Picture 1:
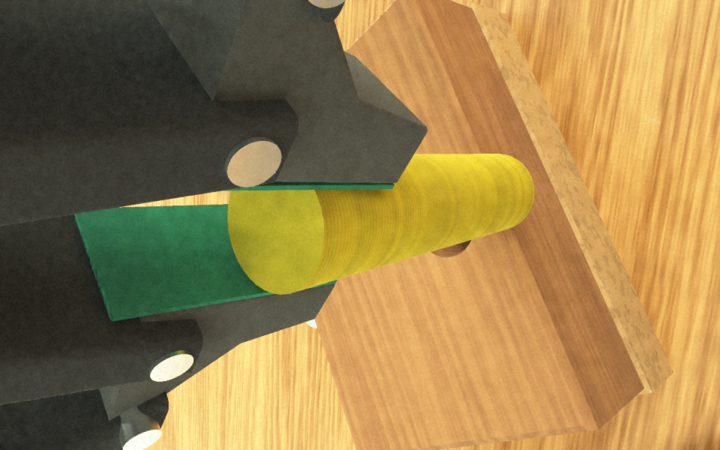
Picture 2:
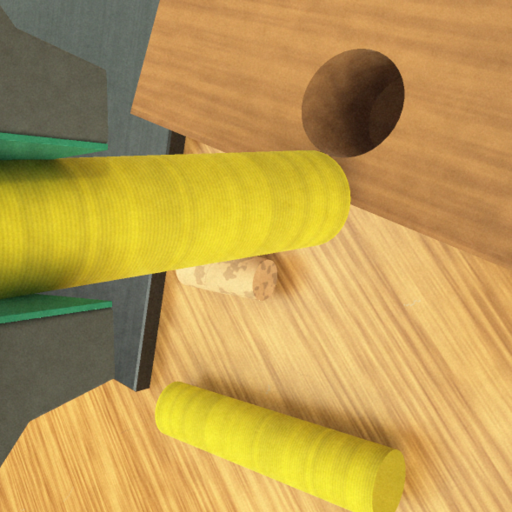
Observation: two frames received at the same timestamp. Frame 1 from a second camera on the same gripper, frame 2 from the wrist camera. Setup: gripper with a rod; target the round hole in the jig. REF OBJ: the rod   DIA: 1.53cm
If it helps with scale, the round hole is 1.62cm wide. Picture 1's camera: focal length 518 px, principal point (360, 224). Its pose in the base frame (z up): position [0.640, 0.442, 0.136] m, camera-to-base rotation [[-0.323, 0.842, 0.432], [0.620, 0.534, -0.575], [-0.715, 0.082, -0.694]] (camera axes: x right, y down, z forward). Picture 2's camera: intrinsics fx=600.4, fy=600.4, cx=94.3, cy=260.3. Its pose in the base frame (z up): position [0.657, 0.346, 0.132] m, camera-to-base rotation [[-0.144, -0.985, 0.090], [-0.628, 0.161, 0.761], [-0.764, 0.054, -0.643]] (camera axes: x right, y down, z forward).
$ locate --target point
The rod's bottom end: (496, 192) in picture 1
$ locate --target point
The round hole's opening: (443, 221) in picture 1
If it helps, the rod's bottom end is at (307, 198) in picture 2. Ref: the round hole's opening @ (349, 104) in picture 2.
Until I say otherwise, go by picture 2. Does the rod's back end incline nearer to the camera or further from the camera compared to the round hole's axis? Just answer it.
further
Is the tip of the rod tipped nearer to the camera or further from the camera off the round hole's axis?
nearer
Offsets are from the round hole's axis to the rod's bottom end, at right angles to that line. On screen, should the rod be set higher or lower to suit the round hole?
higher
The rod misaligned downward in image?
Yes
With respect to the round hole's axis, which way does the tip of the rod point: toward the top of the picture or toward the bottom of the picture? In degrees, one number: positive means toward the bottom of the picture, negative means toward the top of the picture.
-5
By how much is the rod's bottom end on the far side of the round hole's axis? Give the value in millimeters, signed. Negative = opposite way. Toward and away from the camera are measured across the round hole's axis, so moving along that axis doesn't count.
3
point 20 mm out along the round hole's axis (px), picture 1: (382, 229)
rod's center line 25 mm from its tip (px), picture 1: (433, 201)
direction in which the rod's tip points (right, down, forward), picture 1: [0.61, -0.11, 0.78]
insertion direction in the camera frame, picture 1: [0.71, -0.08, 0.69]
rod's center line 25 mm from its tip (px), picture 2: (191, 210)
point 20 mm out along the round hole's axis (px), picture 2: (274, 86)
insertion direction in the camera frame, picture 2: [0.76, -0.05, 0.64]
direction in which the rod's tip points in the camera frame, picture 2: [0.83, -0.12, 0.54]
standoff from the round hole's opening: 1 mm
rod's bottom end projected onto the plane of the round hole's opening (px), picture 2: (311, 198)
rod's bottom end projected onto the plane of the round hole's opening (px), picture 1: (499, 192)
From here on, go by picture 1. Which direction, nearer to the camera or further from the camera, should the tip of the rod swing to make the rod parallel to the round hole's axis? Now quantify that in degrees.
8° nearer
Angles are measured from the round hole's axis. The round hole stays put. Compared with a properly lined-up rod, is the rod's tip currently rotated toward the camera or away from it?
The tip is rotated 8° away from the camera.
